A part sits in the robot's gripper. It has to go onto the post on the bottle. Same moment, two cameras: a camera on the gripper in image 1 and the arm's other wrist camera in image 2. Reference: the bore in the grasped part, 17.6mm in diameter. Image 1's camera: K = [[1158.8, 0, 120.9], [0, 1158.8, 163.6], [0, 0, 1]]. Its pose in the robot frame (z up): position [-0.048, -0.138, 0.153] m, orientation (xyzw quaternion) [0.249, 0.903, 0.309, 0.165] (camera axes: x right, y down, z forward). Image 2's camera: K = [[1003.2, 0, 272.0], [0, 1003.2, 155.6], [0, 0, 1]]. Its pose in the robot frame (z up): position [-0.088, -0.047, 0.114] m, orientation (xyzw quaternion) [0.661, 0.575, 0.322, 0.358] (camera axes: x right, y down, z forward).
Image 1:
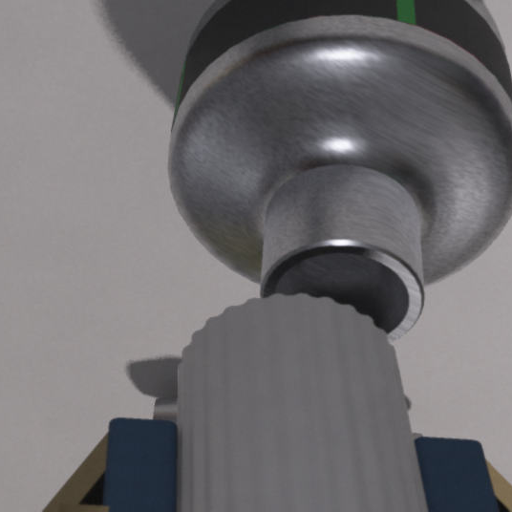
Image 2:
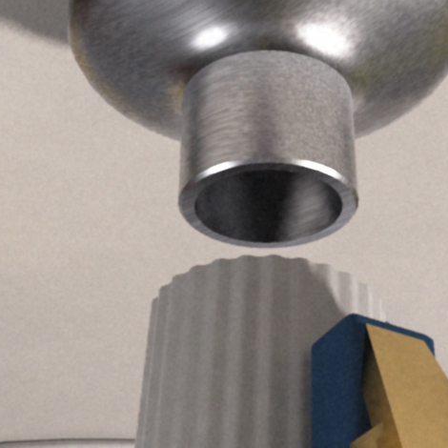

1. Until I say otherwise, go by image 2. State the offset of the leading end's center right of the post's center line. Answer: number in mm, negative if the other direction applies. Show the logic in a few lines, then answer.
Leading end at (267, 320), post at (268, 208)
Gap along the axis ≈ 8.9 mm
Pushed straight on, it lands at (266, 236)
Its miss has a component of 2.2 px left
Scale that way ≈ 10.39 px/mm
Offset = 2.2 / 10.39 = 0.2 mm
So: -0.2
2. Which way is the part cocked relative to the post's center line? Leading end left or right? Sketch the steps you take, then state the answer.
Leading end at (267, 320)
10 mm back along its center line: (264, 420)
If it were straight, that would be at (268, 425)
The difference has a component of 4.0 px left
At about 11.37 px/mm, that's 4.0 / 11.37 = 0.4 mm
Its rear end leans asin(0.4 / 10) = 2° that way, so its leading end points right
So: right
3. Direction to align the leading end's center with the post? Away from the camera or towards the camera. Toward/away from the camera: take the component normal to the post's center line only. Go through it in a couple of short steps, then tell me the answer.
Image 2: leading end at (267, 320), post at (268, 208)
Image 1: leading end at (287, 375), post at (341, 301)
Let g be the gap along the axis, d the offset away from image 2's camera, and s the offset to the right in image 2
s ≈ -0.2 mm
In image 2 it looks 10.5 mm out along the axis: 0.87 g + 0.49 d = 10.5
In image 1 it looks -5.3 mm across the axis (right is positive): -0.94 d + 0.33 s = -5.3
Solving: g = 8.9 mm, d = 5.6 mm
So: towards
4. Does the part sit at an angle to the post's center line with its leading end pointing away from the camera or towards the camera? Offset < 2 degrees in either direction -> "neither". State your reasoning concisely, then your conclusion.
Leading end at (267, 320)
10 mm back along its center line: (264, 420)
If it were straight, that would be at (268, 425)
The difference has a component of 4.4 px towards the camera
At about 3.55 px/mm, that's 4.4 / 3.55 = 1.2 mm
Its rear end leans asin(1.2 / 10) = 7° that way, so its leading end points away from the camera
So: away
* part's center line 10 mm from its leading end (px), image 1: (294, 452)
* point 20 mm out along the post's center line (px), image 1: (340, 460)
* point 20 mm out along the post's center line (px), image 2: (271, 418)
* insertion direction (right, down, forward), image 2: [-0.01, -0.84, 0.54]
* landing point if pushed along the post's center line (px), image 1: (290, 310)
